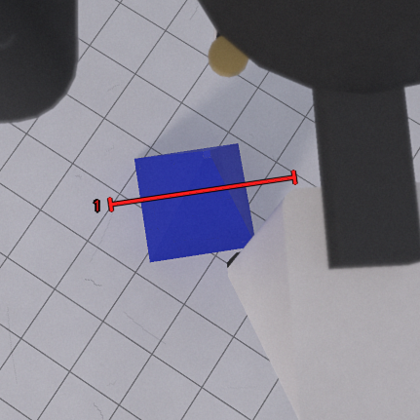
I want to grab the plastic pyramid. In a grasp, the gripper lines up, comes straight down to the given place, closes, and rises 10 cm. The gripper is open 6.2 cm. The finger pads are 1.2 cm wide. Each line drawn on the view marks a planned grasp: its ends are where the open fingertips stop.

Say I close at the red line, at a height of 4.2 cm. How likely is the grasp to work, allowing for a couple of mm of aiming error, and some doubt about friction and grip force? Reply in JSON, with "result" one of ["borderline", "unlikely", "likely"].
{"result": "likely"}
